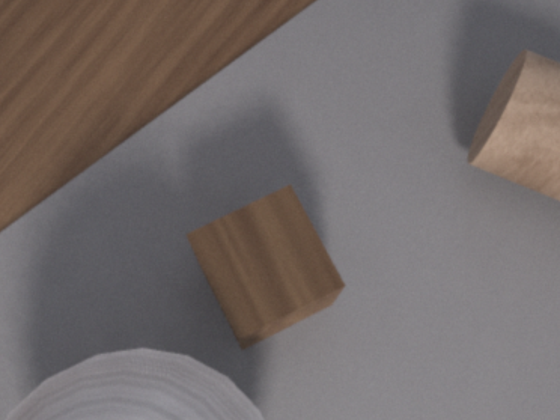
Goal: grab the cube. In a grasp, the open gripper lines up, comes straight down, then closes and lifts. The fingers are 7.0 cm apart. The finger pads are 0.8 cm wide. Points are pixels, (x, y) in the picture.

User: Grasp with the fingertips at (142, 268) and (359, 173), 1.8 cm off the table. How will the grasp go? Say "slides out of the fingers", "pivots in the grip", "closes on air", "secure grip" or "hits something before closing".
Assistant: secure grip
